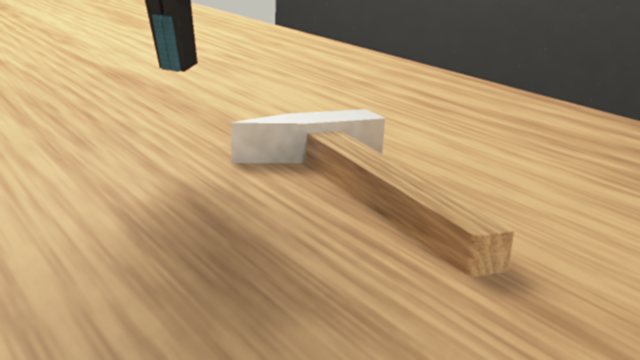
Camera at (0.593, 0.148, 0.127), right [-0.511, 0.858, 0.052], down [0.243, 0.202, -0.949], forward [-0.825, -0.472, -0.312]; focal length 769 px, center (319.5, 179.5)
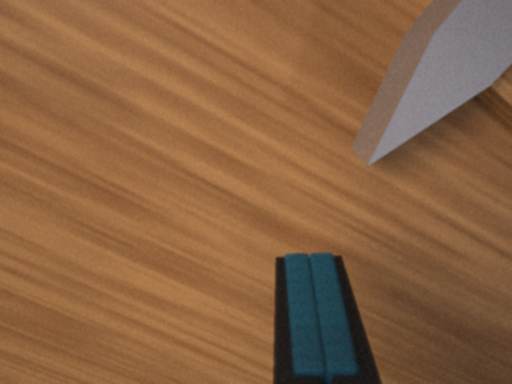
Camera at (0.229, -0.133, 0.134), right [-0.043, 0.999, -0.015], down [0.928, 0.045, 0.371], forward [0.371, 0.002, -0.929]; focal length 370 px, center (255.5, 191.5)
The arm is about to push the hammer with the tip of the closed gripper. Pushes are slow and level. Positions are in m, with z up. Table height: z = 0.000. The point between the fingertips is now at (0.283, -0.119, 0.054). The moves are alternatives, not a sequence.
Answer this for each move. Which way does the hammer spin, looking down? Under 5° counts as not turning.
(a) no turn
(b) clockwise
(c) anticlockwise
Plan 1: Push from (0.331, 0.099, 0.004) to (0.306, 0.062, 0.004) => a
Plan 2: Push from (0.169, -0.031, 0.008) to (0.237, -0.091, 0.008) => c
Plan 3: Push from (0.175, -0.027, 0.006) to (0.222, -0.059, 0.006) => a
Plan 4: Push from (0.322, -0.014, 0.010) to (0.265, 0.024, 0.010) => c
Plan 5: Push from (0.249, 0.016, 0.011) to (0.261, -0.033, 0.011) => b
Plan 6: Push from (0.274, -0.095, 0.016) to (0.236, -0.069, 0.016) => b
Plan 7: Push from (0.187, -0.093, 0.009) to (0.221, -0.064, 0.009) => a
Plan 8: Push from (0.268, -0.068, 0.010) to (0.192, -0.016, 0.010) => c
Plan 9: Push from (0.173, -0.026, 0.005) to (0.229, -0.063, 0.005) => a
